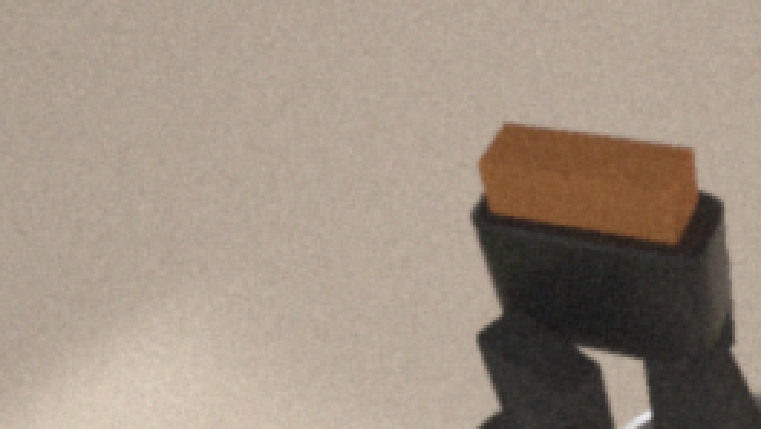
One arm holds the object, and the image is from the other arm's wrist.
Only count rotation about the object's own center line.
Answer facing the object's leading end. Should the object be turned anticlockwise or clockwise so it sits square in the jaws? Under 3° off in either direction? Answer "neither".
clockwise
